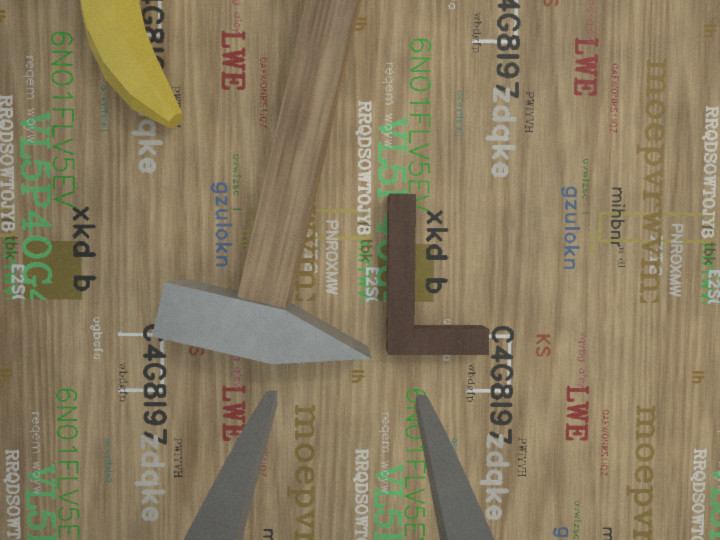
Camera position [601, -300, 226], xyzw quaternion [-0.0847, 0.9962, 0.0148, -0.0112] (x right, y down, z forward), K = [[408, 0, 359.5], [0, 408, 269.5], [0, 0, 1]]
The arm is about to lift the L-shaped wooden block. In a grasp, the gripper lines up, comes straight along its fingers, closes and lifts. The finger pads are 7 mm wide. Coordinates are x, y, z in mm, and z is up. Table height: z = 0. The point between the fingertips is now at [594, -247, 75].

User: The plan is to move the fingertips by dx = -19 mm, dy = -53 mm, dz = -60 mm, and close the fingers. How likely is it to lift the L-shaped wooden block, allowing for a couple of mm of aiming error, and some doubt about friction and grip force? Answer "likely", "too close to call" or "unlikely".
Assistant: unlikely

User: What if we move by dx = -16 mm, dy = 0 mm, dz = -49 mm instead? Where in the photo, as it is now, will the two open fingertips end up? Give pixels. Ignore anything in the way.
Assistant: [327, 368] and [432, 371]

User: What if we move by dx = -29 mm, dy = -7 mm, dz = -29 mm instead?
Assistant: [355, 369] and [470, 373]
